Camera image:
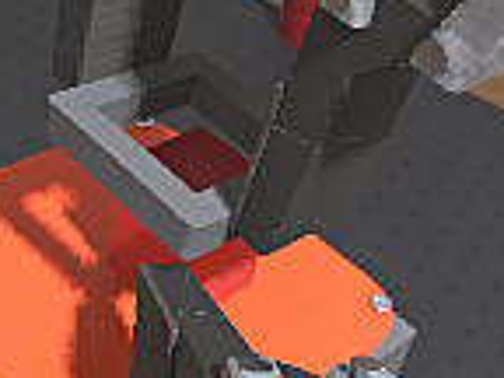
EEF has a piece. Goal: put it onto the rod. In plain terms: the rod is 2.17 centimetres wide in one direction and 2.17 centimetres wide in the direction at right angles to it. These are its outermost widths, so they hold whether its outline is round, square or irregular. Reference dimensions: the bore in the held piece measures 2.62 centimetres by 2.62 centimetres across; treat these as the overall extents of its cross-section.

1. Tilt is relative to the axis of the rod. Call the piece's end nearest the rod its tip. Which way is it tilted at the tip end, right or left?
left

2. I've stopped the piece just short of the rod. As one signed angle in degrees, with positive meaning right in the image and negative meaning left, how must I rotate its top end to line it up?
-6.2°

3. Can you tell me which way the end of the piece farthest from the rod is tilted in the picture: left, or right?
Right

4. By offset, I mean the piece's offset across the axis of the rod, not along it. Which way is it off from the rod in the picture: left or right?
Left

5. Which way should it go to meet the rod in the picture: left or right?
Right

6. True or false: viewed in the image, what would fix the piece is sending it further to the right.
True

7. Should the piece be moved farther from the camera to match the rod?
Yes

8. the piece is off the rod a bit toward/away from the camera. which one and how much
toward, 4.3 mm
